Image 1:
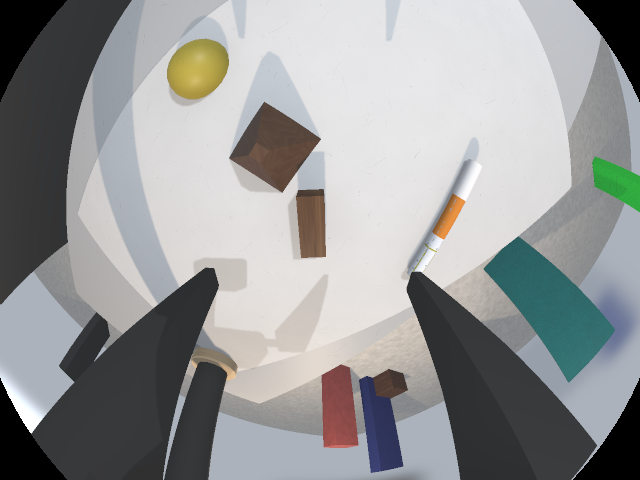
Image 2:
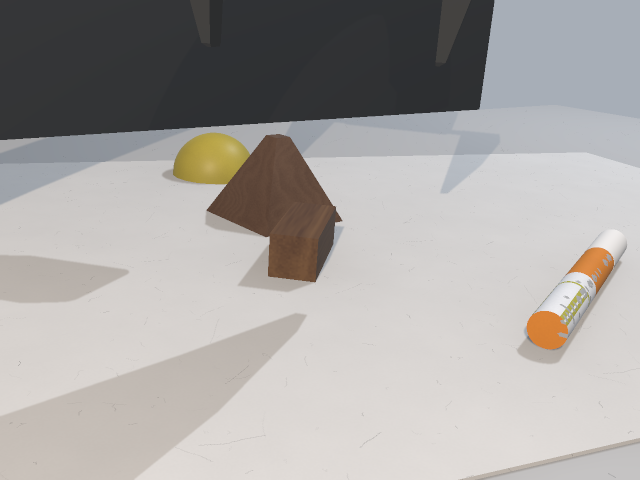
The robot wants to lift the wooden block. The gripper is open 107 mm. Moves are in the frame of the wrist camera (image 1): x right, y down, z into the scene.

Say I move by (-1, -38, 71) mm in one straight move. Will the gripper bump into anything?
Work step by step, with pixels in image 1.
Path of the gripper's tip: (312, 281) to (313, 220)
Height above the table: 100 mm to 20 mm
Nothing is in the way.
Answer: No.

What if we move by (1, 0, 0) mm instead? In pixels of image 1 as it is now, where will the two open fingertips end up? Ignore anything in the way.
(218, 276) and (410, 280)

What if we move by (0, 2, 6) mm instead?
(221, 279) and (405, 282)

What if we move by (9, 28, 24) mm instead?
(247, 312) and (404, 312)

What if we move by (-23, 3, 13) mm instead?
(195, 275) and (364, 282)
